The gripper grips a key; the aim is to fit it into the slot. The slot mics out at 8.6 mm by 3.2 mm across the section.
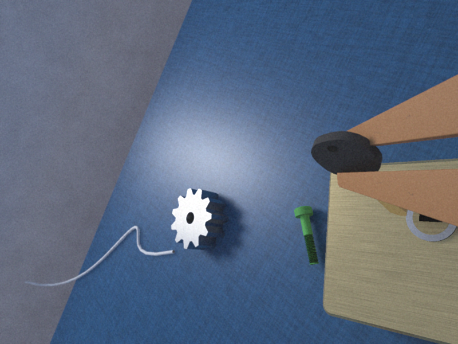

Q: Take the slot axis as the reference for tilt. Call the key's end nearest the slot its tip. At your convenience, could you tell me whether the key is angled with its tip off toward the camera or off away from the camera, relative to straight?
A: Toward
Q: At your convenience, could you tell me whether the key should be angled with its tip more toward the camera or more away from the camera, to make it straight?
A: Away
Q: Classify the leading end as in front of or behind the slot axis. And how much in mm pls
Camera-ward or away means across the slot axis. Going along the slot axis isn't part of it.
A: behind, 5.3 mm
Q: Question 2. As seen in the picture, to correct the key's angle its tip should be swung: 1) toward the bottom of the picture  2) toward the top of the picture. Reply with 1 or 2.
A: 2
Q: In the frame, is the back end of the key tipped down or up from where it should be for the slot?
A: up
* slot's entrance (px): (430, 218)
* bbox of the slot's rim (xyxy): [419, 213, 442, 222]
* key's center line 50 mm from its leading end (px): (330, 140)
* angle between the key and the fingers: 83°
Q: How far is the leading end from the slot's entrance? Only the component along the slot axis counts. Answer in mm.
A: Unclear when looking along the axis: probably 10 to 28 mm. A look from the side would settle it.
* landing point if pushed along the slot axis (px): (415, 217)
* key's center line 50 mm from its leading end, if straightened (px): (350, 192)
